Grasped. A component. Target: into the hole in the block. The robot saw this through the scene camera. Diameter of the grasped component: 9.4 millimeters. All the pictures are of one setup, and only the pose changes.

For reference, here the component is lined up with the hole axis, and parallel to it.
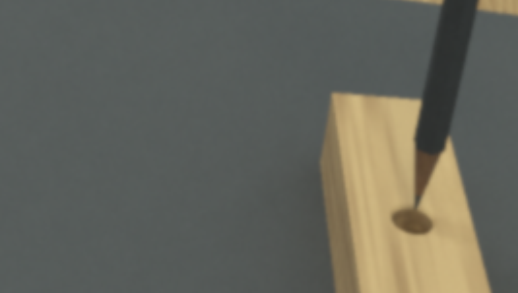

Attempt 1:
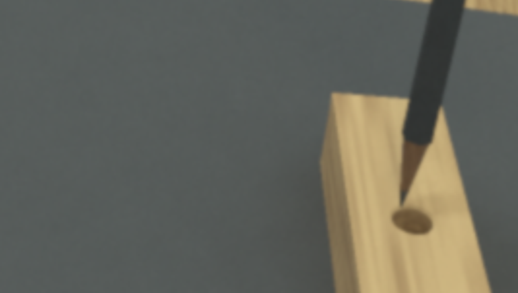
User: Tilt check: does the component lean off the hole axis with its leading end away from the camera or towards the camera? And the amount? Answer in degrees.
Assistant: 9° towards
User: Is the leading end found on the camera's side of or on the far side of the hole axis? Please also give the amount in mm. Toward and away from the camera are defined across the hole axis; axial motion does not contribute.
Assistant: 4.3 mm to the far side
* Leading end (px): (400, 205)
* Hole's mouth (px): (412, 219)
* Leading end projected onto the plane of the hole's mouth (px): (400, 206)

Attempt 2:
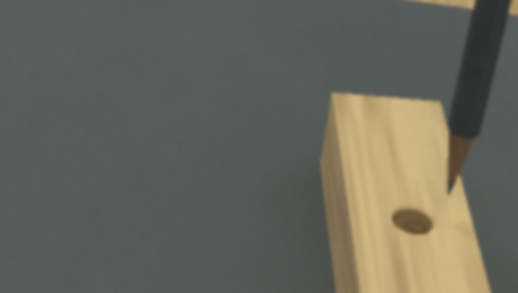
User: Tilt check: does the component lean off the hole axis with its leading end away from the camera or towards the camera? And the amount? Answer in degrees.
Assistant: 0°
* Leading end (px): (448, 193)
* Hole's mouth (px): (412, 219)
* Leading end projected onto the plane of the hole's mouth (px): (441, 222)

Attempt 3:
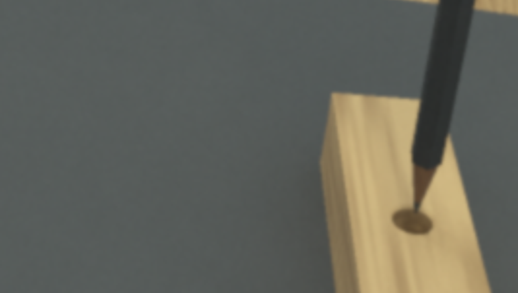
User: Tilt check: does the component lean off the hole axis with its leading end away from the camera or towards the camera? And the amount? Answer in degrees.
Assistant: 10° away
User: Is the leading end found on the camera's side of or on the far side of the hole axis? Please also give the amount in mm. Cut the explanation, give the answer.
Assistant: 0.1 mm to the camera's side
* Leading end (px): (415, 212)
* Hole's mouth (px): (412, 219)
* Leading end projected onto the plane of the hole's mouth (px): (414, 219)

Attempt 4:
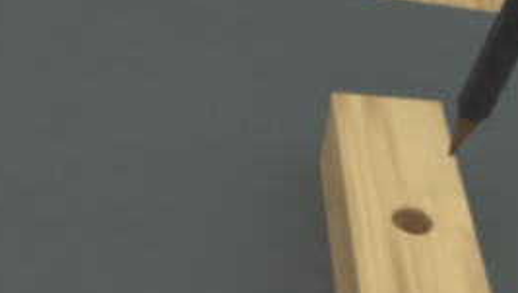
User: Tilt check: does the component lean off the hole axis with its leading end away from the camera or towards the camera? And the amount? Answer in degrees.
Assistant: 18° away
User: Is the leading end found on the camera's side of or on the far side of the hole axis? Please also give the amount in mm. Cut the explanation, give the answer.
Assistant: 2.8 mm to the far side
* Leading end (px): (449, 155)
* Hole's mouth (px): (412, 219)
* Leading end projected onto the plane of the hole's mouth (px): (435, 218)

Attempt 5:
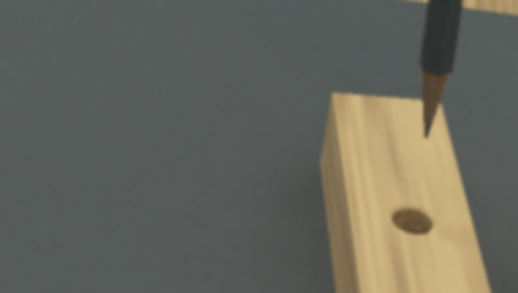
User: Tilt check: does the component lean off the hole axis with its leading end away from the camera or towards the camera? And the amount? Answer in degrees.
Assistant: 2° towards
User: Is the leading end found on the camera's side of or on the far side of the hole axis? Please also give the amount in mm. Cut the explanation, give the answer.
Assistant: 2.0 mm to the camera's side
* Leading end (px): (426, 137)
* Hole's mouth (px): (412, 219)
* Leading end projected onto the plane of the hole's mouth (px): (407, 222)

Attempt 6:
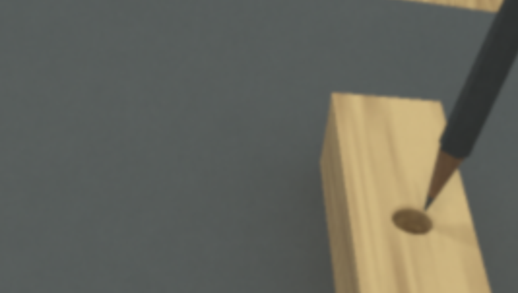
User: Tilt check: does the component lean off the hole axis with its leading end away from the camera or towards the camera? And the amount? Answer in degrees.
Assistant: 3° towards
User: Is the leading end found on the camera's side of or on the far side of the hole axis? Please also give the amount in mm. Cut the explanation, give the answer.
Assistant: 1.7 mm to the camera's side
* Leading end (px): (425, 210)
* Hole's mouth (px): (412, 219)
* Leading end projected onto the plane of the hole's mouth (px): (421, 225)

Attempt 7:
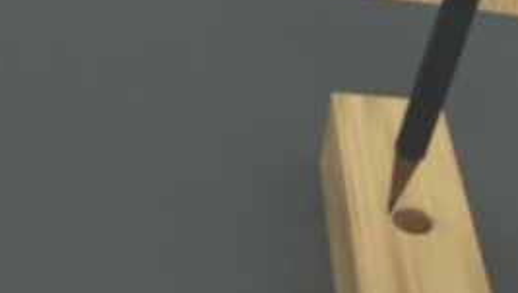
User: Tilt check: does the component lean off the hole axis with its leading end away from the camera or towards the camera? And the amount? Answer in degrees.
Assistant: 3° towards
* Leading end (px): (388, 214)
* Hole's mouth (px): (412, 219)
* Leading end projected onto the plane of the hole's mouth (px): (387, 216)
